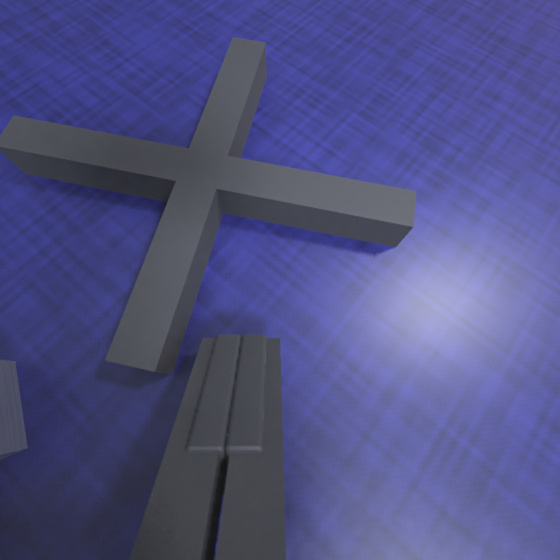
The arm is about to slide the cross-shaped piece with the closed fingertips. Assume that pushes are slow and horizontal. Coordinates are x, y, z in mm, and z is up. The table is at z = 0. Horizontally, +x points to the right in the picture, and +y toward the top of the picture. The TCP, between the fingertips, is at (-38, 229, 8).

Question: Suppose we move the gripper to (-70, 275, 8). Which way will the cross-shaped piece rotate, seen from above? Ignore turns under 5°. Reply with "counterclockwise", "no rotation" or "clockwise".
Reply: clockwise

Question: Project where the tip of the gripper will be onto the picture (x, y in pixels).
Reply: (163, 231)

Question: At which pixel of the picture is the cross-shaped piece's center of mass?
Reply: (206, 182)

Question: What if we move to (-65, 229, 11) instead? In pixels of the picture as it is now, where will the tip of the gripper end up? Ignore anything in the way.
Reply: (157, 353)

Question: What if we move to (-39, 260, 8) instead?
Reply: (244, 268)

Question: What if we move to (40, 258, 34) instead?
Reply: (510, 242)
